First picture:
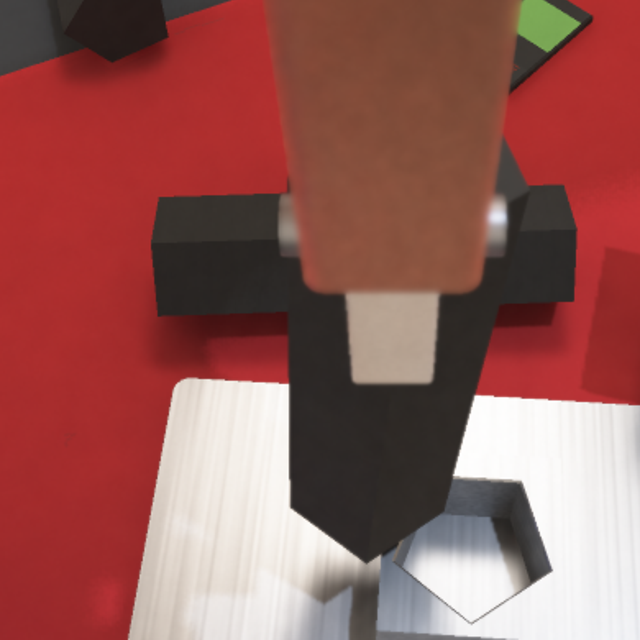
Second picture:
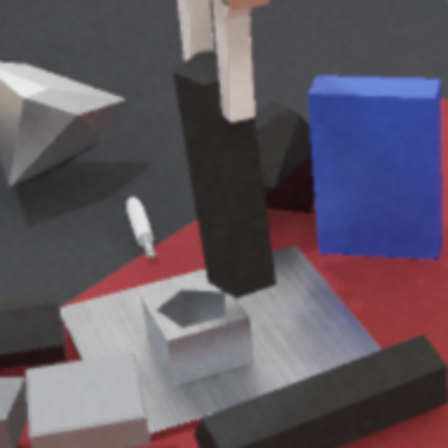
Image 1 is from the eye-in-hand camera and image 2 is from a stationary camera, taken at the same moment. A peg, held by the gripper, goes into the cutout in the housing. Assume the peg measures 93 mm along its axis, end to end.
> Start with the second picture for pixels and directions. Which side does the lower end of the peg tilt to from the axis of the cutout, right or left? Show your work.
Lower end at (244, 277)
50 mm back along its center line: (228, 168)
If it were straight, that would be at (232, 165)
The difference has a component of 4.9 px left
At about 2.66 px/mm, that's 4.9 / 2.66 = 1.8 mm
Its tail end leans asin(1.8 / 50) = 2° that way, so its lower end points right
=> right
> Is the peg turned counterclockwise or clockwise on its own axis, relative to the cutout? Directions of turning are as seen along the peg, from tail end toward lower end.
counterclockwise
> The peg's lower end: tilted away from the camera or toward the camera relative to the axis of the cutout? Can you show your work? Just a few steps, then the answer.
If it were straight, the peg would be seen about 58° from end-on
It's seen about 55° from end-on
Its tail end leans 58 - 55 = 3° toward the camera, so its lower end points away from the camera
=> away
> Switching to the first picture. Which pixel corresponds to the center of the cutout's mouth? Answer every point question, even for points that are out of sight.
(472, 540)
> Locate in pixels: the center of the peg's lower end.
(367, 486)
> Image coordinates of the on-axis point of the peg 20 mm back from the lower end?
(373, 436)
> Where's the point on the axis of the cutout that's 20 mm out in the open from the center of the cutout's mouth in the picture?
(481, 500)
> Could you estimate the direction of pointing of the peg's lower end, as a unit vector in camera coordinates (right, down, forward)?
[-0.07, 0.57, 0.82]
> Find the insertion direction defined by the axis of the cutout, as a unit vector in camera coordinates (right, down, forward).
[-0.02, 0.55, 0.84]
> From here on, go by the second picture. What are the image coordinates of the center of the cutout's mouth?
(194, 306)
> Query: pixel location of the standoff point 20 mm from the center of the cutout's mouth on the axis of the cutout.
(189, 263)
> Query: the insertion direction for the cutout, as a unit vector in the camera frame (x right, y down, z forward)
[0.06, 0.85, 0.52]
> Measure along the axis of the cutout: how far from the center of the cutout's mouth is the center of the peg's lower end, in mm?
10.5 mm
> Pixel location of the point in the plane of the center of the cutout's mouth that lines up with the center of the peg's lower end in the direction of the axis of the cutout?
(246, 299)
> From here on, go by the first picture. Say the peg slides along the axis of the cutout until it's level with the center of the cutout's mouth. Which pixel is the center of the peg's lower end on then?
(367, 507)
